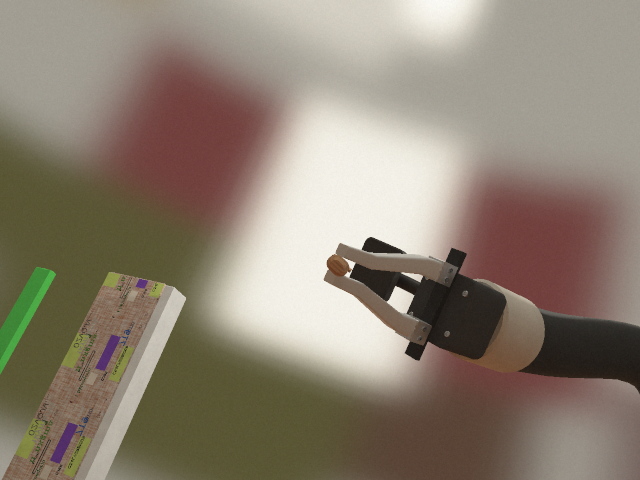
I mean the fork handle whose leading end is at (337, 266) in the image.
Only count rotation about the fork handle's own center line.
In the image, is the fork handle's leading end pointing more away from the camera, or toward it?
Toward
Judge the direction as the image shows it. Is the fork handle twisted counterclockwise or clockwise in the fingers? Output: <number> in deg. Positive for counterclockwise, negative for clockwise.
-18
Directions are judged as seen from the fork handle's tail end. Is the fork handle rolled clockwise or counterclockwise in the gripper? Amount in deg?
18° counterclockwise
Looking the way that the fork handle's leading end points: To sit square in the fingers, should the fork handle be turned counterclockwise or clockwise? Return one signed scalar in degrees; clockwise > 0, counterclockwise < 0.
+18
